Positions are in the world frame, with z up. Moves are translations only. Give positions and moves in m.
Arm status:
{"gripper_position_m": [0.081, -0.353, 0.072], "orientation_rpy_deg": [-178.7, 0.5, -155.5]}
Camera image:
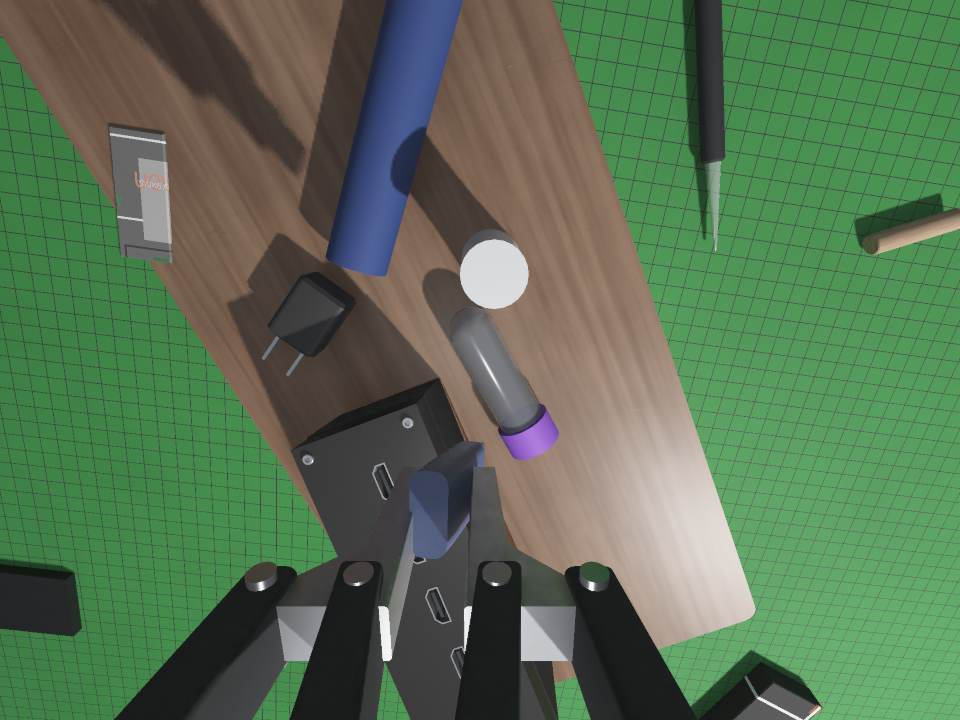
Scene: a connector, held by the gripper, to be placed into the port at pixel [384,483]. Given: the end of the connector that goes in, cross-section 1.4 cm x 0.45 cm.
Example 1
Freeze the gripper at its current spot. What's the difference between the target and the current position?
[0.000, 0.000, 0.000]
